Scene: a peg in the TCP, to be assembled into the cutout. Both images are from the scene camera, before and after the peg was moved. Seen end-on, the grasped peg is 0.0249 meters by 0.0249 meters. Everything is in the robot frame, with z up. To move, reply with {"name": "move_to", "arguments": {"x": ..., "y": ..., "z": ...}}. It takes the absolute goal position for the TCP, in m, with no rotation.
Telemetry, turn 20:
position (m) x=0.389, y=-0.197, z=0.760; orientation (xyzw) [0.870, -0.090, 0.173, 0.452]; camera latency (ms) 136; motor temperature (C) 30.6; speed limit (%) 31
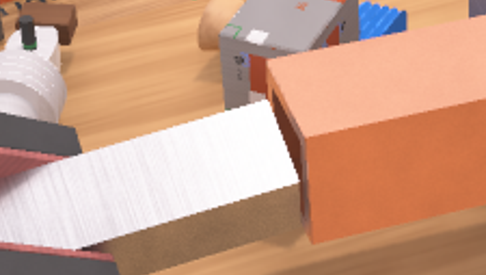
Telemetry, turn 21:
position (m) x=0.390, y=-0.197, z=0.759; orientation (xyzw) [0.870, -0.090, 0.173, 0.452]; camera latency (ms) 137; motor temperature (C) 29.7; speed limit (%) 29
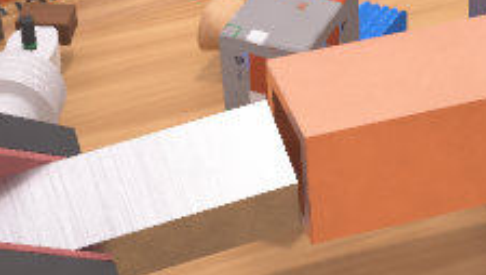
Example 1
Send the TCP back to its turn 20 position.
{"name": "move_to", "arguments": {"x": 0.389, "y": -0.197, "z": 0.760}}
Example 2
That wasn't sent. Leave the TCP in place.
{"name": "move_to", "arguments": {"x": 0.390, "y": -0.197, "z": 0.759}}
